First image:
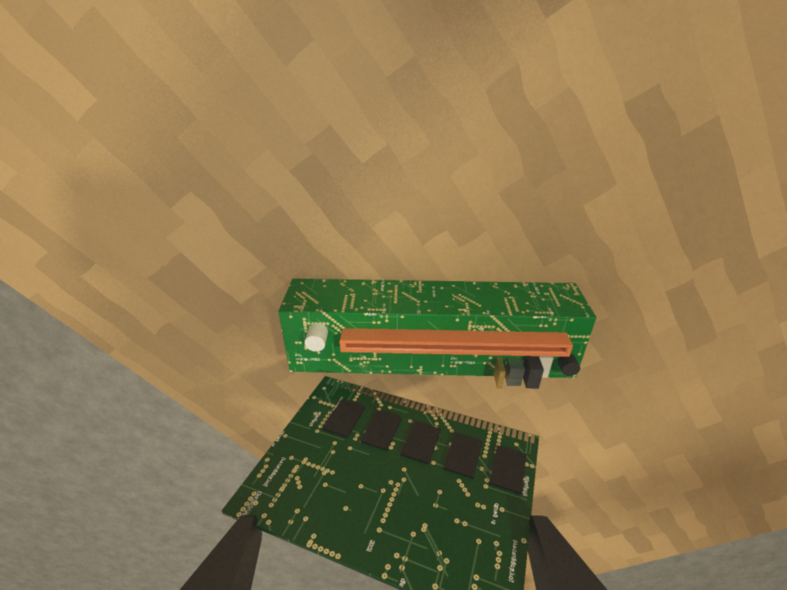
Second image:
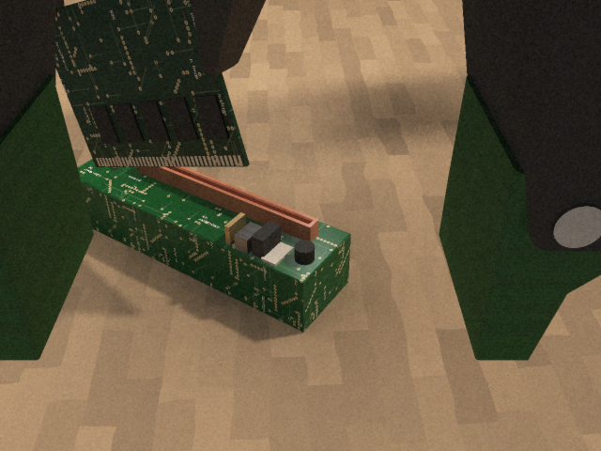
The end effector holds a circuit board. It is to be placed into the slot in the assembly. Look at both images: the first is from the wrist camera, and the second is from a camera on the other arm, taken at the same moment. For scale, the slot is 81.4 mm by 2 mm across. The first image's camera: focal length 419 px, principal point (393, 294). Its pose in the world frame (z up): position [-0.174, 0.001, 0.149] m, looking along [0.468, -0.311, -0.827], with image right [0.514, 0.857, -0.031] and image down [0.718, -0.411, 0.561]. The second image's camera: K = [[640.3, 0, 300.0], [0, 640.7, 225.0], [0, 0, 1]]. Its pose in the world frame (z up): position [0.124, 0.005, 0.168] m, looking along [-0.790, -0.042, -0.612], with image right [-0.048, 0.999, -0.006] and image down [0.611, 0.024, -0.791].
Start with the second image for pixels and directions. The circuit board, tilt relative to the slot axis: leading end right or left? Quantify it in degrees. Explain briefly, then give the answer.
Leading end at (164, 166)
50 mm back along its center line: (114, 25)
If it were straight, that would be at (142, 29)
The difference has a component of 30.5 px left
At about 3.21 px/mm, that's 30.5 / 3.21 = 9.5 mm
Its rear end leans asin(9.5 / 50) = 11° that way, so its leading end points right
Answer: Right, 11°
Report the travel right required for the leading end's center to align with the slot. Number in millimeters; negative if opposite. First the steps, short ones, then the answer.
Leading end at (164, 166), slot at (220, 186)
Gap along the axis ≈ 13.3 mm
Pushed straight in, it lands at (169, 196)
Its miss has a component of 51.5 px left
Scale that way ≈ 2.69 px/mm
Offset = 51.5 / 2.69 = 19.1 mm
Answer: 19.1
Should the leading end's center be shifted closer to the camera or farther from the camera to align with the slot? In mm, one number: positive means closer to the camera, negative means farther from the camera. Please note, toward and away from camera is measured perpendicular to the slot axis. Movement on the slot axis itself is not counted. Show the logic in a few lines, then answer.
The second image: leading end at (164, 166), slot at (220, 186)
The first image: leading end at (423, 404), slot at (454, 348)
Let g be the gap along the axis, d the offset away from the second image's camera, and s the offset to the right in the second image
s ≈ -19.1 mm
In the second image it looks 8.9 mm out along the axis: 0.83 g + 0.56 d + 0.03 s = 8.9
In the first image it looks 18.9 mm out along the axis: 0.67 g - 0.61 d - 0.43 s = 18.9
Solving: g = 13.3 mm, d = -2.9 mm
Answer: -2.9
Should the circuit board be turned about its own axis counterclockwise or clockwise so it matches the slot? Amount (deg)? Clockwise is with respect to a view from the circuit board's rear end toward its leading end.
0°
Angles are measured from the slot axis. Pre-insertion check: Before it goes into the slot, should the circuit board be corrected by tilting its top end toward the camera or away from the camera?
Its top end should be tilted 16° toward the camera.
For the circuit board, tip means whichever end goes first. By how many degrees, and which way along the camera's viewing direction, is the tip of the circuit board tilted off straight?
16° toward the camera
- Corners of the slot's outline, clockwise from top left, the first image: (349, 344), (562, 348), (561, 352), (349, 348)
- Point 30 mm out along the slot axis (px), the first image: (463, 412)
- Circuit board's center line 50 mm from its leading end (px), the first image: (368, 532)
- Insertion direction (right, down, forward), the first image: [0.03, -0.56, 0.83]
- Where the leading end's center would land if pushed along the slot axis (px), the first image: (422, 378)
